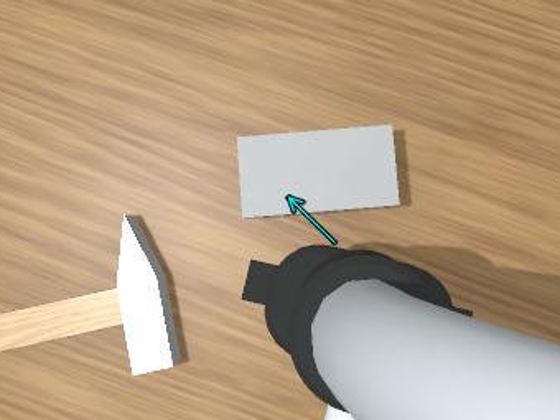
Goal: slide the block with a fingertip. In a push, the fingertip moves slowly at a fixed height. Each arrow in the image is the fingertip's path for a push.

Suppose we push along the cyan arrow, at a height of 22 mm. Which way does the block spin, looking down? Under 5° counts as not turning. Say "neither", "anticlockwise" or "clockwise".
clockwise
